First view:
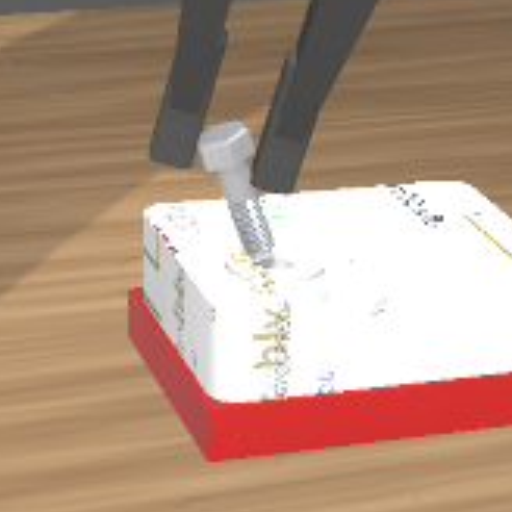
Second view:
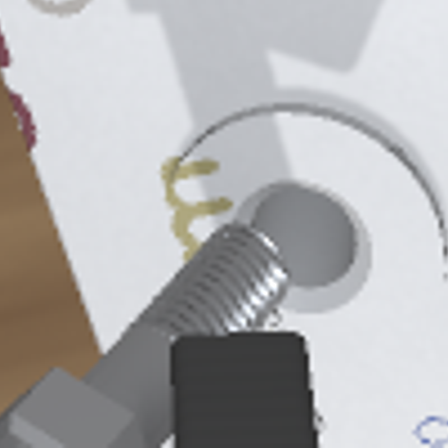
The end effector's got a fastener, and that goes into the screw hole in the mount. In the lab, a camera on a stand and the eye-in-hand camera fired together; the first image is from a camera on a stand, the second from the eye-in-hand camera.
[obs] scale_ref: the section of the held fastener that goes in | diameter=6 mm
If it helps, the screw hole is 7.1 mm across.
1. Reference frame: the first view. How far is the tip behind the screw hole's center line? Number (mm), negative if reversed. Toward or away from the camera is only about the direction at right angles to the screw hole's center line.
0
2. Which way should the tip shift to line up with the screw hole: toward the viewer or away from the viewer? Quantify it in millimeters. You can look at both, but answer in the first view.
0 mm
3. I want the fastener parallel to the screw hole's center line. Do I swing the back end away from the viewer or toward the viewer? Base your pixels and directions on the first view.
away
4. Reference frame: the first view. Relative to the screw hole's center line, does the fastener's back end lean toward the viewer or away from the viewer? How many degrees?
toward, 5 deg
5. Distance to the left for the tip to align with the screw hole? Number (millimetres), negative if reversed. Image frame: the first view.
-3
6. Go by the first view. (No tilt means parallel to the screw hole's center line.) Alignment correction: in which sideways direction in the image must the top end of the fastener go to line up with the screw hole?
Right
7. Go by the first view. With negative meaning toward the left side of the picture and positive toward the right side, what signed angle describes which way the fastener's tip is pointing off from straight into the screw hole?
+19°
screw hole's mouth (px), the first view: (275, 259)
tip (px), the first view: (260, 249)
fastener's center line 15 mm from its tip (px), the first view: (234, 176)
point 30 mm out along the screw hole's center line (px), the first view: (281, 100)
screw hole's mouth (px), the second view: (300, 247)
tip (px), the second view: (251, 262)
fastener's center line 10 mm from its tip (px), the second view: (169, 357)
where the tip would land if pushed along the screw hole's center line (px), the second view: (256, 245)
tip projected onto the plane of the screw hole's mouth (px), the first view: (259, 259)
